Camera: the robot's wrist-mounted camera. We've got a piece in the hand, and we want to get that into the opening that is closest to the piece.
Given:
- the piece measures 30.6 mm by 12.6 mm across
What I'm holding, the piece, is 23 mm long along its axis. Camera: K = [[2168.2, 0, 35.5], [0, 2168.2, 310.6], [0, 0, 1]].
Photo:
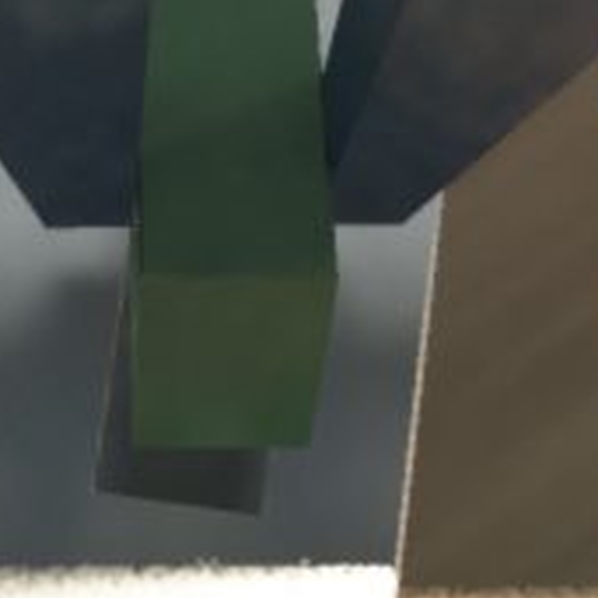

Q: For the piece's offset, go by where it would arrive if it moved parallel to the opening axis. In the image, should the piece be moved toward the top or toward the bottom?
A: Bottom
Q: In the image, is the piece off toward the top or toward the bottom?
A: Top
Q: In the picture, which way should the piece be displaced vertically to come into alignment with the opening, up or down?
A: Down
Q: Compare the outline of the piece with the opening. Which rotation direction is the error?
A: Counterclockwise
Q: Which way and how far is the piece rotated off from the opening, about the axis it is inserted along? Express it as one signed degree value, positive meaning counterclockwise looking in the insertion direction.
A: +9°
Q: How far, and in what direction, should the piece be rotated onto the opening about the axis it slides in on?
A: 9 degrees clockwise
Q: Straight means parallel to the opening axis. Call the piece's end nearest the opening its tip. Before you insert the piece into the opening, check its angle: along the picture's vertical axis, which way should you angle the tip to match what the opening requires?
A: Up
